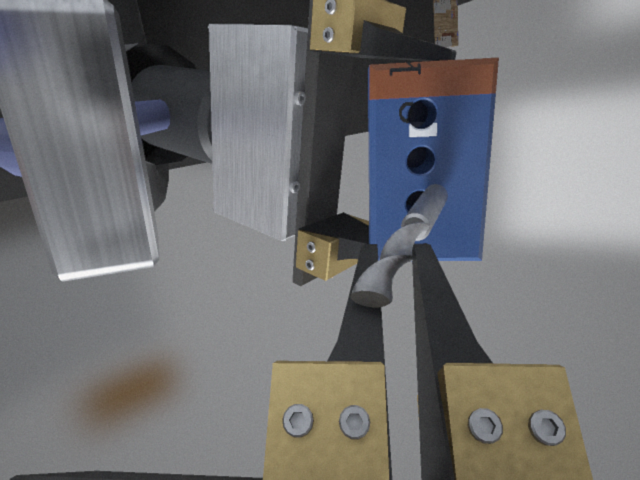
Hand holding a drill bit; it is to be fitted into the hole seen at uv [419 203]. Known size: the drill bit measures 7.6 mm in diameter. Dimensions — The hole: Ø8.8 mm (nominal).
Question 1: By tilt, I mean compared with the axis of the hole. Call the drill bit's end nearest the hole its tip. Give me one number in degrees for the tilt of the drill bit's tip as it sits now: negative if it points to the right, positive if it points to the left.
-20°
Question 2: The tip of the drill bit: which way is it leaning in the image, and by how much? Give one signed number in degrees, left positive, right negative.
-20°
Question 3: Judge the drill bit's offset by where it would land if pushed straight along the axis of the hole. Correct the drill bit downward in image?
Yes
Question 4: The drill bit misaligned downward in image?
No
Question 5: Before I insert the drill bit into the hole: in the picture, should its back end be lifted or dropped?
Lifted
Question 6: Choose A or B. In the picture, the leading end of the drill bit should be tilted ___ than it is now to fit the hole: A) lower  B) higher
A
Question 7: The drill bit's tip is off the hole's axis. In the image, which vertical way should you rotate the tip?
Down
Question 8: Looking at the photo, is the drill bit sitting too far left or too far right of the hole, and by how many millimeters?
Too far right, 5 mm
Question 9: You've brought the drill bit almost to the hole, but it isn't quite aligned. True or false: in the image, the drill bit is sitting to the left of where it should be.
False
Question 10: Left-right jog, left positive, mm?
5 mm
